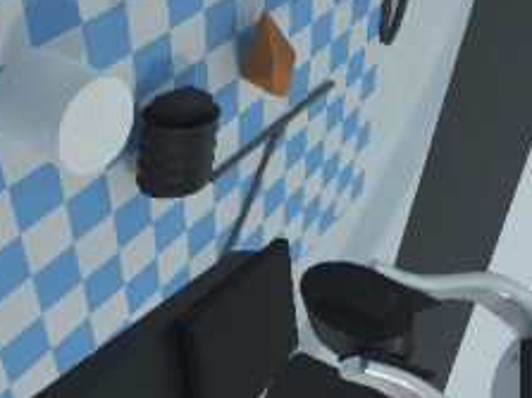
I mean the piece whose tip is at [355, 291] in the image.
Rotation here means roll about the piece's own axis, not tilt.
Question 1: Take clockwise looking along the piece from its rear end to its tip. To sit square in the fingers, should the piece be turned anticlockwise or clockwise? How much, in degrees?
Clockwise, 24°

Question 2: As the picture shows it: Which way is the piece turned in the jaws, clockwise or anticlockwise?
Clockwise

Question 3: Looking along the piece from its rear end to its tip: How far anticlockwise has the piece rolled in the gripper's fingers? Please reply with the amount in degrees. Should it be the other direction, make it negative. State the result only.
24
